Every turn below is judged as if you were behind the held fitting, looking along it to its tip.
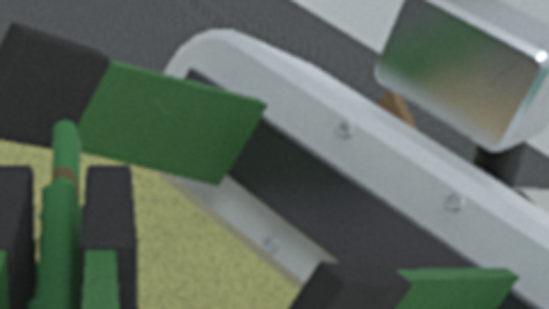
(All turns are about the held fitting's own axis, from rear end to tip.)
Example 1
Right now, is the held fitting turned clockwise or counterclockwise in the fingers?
counterclockwise

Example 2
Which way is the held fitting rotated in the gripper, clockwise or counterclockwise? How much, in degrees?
counterclockwise, 13 deg
